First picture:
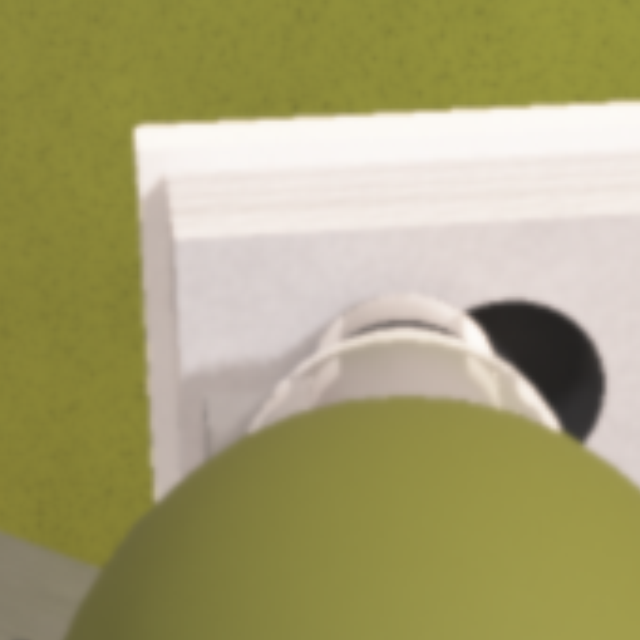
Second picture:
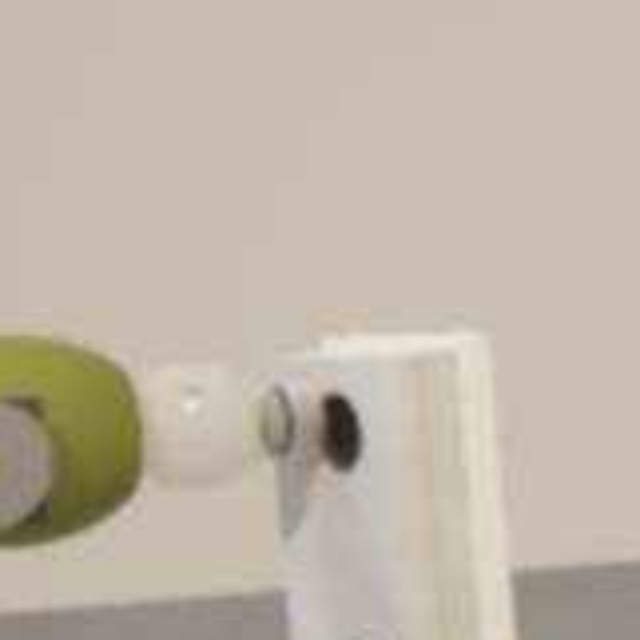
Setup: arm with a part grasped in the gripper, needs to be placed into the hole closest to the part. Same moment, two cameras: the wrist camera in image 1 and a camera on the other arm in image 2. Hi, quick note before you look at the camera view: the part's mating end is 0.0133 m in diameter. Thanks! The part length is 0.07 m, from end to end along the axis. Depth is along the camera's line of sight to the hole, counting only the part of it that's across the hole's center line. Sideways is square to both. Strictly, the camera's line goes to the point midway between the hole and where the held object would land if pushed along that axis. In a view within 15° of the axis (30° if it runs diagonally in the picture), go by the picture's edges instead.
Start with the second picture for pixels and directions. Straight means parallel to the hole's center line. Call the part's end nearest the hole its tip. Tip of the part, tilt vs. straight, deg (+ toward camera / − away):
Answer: 8°
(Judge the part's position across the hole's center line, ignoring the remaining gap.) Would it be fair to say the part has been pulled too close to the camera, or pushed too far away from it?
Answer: pushed
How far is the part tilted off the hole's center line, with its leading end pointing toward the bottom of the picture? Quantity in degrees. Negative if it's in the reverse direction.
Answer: 4
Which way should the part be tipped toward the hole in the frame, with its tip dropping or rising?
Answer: rising
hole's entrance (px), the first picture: [505, 395]
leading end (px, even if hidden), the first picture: [403, 378]
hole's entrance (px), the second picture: [339, 432]
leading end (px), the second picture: [309, 419]
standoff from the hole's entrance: 1.1 mm
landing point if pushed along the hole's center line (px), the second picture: [314, 418]
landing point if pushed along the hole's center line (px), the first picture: [401, 371]
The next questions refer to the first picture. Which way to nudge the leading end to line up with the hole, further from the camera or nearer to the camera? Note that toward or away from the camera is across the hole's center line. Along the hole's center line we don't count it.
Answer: further
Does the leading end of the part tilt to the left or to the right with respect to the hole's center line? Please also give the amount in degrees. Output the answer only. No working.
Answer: right, 7°
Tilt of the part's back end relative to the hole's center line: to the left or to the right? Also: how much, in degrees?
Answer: left, 7°
